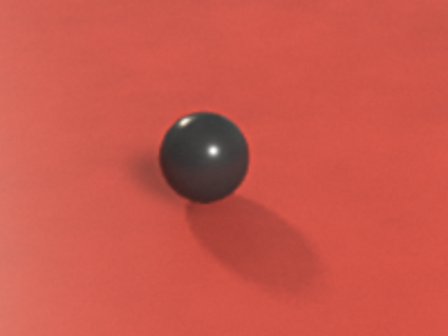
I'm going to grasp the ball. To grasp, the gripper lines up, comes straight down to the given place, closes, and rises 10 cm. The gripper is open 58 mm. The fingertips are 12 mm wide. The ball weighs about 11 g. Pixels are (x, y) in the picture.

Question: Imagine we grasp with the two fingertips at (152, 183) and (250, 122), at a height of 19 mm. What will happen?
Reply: It's held firmly, and lifts cleanly.
